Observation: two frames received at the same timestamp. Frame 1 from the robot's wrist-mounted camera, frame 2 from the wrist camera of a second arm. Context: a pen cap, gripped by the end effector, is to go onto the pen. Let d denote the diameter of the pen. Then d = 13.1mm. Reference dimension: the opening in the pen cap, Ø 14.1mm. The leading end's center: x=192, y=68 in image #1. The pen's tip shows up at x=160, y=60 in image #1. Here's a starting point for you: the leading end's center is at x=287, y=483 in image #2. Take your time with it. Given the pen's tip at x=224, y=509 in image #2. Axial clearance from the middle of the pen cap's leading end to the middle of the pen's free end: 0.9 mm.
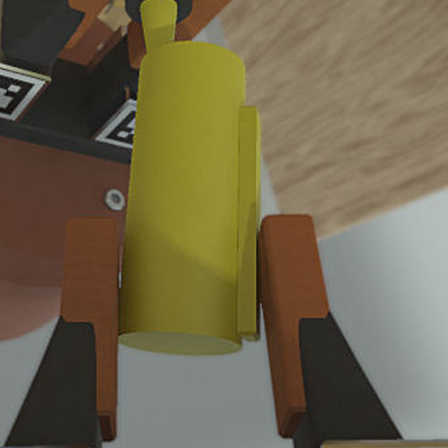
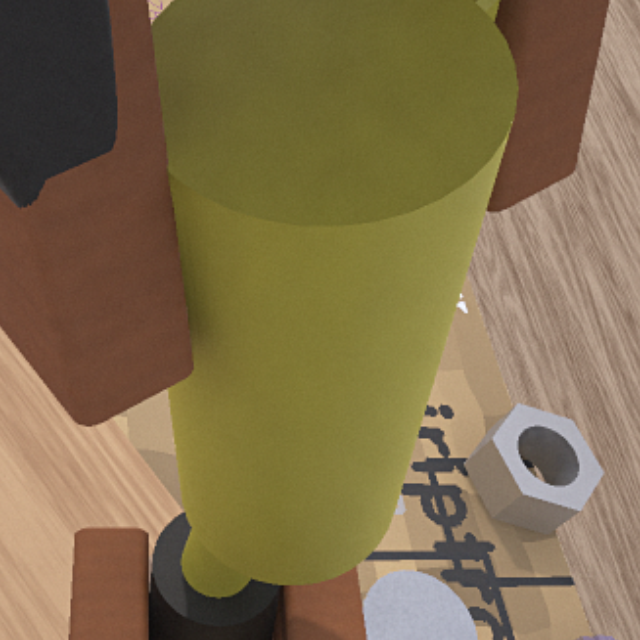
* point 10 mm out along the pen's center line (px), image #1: x=161, y=114
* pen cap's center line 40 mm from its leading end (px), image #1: x=180, y=311
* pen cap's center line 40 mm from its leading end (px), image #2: x=314, y=143
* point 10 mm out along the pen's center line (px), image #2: x=231, y=449
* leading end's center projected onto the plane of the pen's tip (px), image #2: x=286, y=488
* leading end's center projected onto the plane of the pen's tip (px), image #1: x=192, y=63
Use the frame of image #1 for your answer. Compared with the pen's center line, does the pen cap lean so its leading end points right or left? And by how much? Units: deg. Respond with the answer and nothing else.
right, 5°
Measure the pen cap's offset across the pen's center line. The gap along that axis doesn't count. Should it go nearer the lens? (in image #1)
Yes
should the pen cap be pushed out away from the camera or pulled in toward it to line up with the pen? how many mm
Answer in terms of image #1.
pulled in toward the camera, 1 mm
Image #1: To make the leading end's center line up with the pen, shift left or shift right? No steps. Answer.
left
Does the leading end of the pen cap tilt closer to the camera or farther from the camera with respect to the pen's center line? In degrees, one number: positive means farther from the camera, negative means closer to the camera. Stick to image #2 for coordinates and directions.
+4
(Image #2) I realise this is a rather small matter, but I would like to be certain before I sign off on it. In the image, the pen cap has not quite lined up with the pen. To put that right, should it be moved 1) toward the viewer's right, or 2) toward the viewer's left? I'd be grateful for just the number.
2
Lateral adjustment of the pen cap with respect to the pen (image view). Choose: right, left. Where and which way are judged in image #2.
Left
